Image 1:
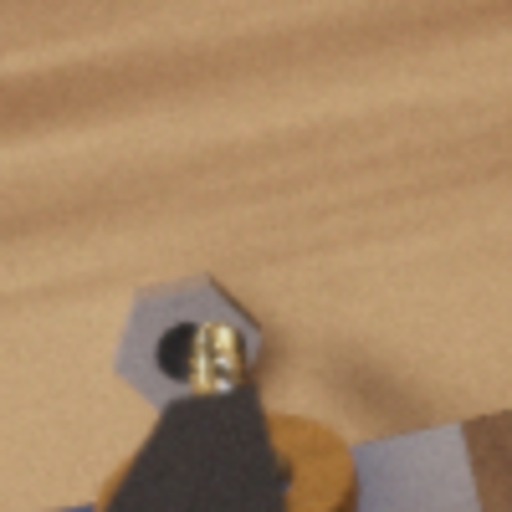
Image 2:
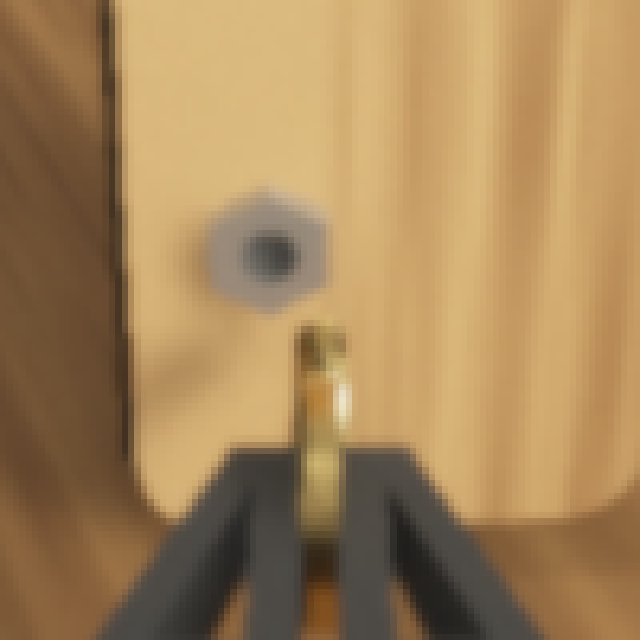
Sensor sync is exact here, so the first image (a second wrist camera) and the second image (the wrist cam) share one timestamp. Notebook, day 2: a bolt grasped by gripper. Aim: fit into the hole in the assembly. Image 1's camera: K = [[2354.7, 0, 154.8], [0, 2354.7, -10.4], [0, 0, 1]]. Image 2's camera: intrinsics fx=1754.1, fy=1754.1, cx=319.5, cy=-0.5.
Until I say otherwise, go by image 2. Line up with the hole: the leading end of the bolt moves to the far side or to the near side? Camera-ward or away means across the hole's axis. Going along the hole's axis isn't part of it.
near side

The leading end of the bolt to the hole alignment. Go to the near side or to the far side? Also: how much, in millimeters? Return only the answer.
near side, 3.0 mm

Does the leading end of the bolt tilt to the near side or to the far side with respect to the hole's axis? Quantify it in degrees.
far side, 2.5 degrees

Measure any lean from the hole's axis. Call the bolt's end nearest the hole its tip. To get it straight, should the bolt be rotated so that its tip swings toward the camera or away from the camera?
Toward the camera

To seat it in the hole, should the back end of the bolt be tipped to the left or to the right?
right

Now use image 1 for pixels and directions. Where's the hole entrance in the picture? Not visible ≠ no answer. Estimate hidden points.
[187, 353]

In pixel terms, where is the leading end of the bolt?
[218, 346]

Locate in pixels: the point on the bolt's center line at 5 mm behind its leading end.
[220, 381]

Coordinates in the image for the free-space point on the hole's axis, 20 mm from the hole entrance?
[199, 484]

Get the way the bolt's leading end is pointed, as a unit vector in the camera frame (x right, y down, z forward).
[0.00, -0.34, 0.94]

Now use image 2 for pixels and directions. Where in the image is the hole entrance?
[269, 258]

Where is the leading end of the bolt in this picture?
[320, 341]

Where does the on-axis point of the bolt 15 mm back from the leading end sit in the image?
[320, 457]

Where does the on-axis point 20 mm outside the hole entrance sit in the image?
[277, 409]

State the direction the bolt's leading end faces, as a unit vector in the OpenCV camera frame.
[0.00, -0.36, 0.93]

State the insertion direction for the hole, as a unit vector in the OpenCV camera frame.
[-0.05, -0.40, 0.92]

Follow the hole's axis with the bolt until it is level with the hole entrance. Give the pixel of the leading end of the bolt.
[314, 286]

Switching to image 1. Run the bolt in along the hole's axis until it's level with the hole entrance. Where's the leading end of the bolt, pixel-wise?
[213, 300]

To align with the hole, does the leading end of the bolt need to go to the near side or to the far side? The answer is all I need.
far side

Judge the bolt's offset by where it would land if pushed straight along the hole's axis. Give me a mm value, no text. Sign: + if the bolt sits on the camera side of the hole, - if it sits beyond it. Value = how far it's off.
4.0
